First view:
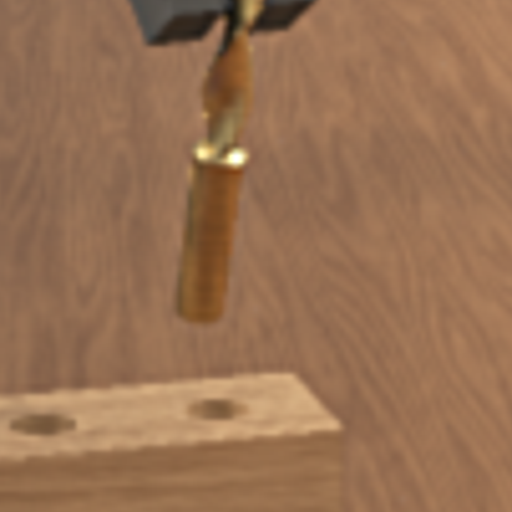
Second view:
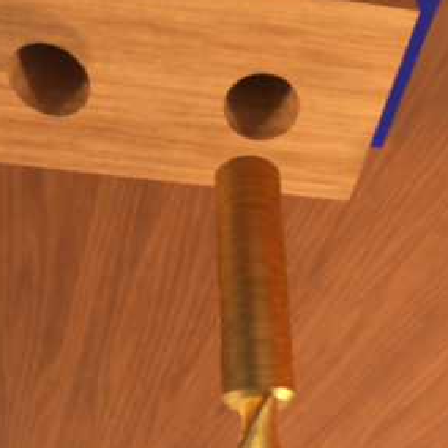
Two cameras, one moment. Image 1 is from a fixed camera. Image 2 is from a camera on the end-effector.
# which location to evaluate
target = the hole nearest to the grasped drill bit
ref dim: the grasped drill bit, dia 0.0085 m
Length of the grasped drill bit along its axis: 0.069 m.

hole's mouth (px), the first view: (217, 409)
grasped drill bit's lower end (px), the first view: (198, 315)
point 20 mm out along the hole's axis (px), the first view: (216, 294)
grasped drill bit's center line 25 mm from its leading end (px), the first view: (215, 180)
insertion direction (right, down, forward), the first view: [0.00, 0.94, 0.34]
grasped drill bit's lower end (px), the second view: (246, 171)
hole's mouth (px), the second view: (261, 108)
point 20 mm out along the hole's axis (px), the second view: (265, 204)
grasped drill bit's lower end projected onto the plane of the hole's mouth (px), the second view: (245, 95)
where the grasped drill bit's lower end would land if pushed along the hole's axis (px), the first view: (199, 407)
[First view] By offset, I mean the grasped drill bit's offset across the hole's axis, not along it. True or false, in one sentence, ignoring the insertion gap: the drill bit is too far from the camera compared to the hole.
True, it is too far from the camera.
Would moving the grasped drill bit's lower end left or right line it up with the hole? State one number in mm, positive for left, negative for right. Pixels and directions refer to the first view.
-3.0
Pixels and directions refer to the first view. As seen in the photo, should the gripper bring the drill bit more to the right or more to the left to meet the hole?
It should bring it more to the right.
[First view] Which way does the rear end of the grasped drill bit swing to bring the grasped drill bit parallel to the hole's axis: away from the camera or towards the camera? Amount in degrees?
13 degrees away
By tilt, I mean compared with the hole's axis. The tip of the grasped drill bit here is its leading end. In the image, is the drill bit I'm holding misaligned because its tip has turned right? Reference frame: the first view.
No
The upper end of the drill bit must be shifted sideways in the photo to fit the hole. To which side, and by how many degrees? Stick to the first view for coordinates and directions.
Left, 7°
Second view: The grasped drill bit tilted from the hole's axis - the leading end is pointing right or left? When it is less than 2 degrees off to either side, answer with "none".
none
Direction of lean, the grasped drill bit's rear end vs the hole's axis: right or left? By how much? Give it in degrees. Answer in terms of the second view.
1 degree right
